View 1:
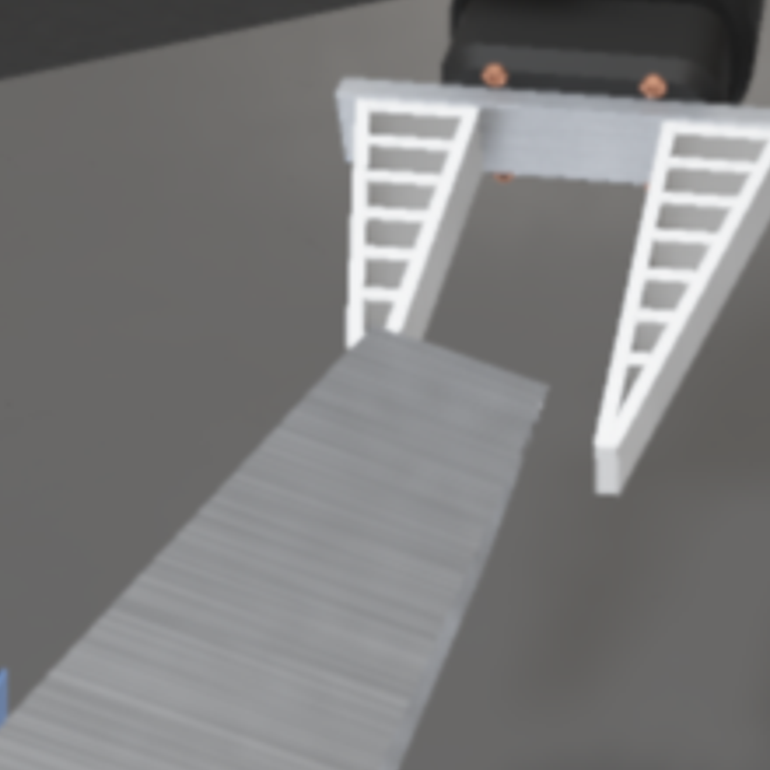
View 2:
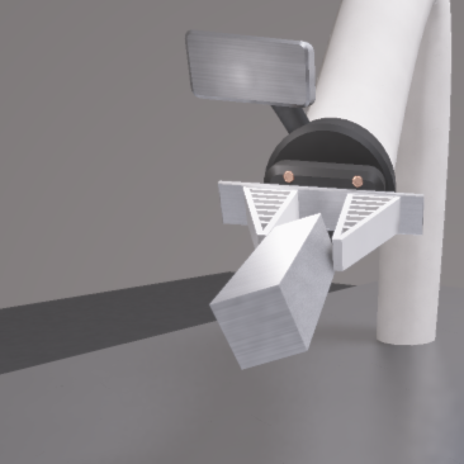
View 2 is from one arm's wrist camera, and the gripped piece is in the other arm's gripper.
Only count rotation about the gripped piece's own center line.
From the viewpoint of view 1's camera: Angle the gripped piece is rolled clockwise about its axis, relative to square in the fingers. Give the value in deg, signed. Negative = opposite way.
19

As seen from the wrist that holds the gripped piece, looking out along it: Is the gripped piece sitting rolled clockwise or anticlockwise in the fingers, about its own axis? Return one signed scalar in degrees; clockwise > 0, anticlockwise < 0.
19

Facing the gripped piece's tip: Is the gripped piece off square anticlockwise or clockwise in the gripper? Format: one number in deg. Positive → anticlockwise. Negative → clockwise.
19

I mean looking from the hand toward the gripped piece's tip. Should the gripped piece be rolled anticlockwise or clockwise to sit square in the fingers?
anticlockwise
